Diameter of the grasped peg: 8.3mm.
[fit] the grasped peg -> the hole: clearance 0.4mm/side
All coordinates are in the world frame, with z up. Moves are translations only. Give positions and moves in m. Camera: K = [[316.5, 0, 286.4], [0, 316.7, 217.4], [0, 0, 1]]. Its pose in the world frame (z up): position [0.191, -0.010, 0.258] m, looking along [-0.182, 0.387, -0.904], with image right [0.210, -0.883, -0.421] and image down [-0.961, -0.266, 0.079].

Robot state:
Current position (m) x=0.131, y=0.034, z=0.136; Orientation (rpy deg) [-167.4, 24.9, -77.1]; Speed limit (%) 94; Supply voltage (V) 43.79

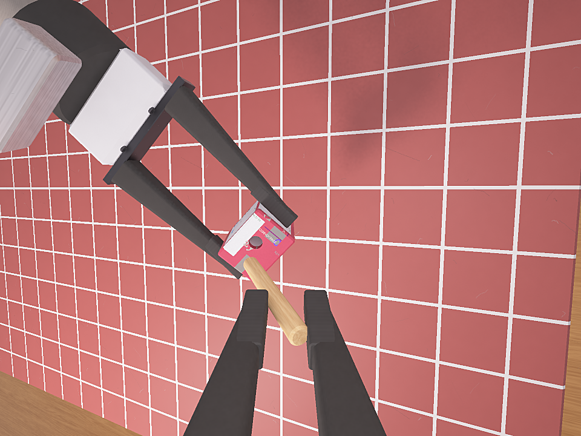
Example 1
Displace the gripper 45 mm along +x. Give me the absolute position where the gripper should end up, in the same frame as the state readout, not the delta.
x=0.176, y=0.034, z=0.136
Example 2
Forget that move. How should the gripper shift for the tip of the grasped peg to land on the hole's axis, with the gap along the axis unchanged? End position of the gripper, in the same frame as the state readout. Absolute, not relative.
x=0.131, y=0.034, z=0.136
